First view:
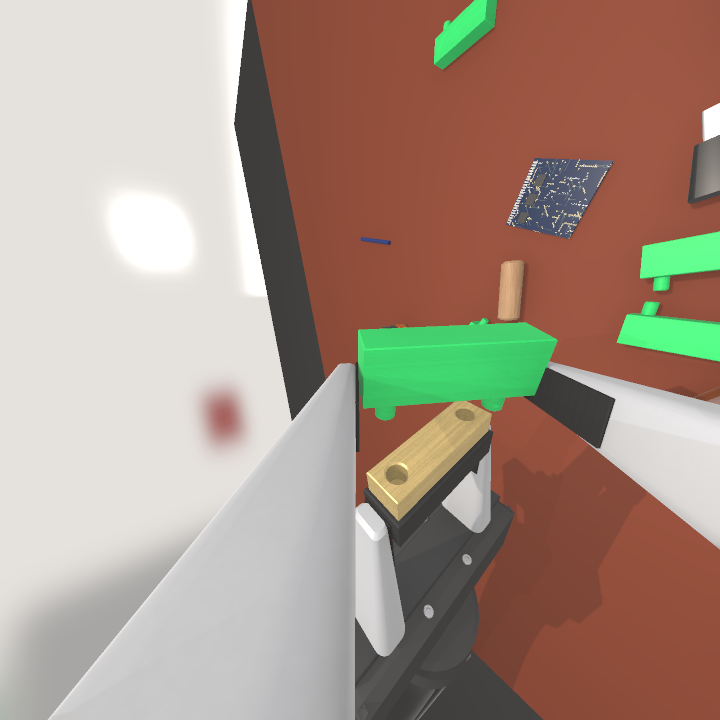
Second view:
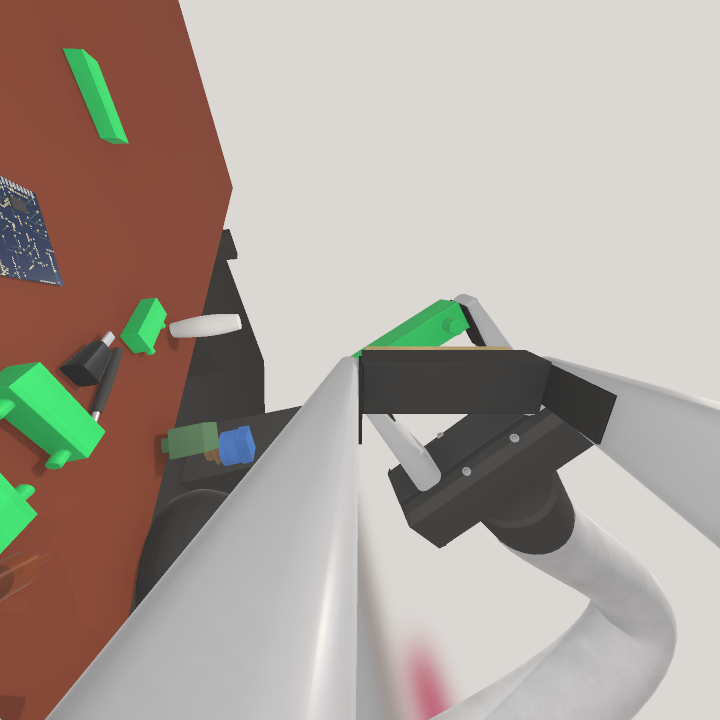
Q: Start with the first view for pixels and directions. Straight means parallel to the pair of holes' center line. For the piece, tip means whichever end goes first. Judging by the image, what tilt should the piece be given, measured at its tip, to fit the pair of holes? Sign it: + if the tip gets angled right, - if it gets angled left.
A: 6°
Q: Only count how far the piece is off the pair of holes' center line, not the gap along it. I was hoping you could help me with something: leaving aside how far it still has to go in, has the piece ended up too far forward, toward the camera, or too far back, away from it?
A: back
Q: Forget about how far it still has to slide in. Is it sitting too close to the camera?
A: No
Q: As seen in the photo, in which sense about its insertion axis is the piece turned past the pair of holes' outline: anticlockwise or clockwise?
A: clockwise
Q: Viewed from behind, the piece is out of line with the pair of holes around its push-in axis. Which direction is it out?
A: Clockwise
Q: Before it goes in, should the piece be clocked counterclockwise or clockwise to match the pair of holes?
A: counterclockwise
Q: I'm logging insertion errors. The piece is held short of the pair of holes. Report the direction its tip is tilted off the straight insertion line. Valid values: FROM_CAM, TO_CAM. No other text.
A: TO_CAM
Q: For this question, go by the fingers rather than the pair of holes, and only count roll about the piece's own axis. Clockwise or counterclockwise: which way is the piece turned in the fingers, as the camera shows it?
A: counterclockwise
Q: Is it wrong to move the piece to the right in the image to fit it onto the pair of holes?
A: Yes
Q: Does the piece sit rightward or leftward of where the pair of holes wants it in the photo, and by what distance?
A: Rightward, 1 mm
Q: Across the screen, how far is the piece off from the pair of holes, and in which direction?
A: 1 mm to the right
